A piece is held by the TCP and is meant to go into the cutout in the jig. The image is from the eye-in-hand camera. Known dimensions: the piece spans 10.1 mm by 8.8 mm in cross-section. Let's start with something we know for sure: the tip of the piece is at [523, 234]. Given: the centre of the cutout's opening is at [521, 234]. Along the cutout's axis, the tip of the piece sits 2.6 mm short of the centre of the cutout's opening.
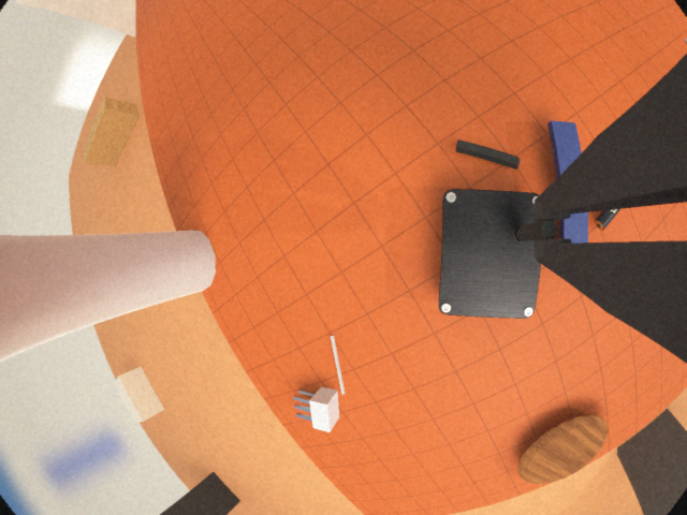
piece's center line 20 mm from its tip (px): [532, 232]
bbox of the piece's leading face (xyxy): [517, 228, 528, 240]
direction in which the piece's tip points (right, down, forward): [0.41, -0.01, 0.91]
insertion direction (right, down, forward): [0.37, -0.10, 0.92]
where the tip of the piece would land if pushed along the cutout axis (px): [521, 234]
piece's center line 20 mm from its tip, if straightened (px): [533, 236]
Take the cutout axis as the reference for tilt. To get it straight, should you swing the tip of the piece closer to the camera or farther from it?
closer
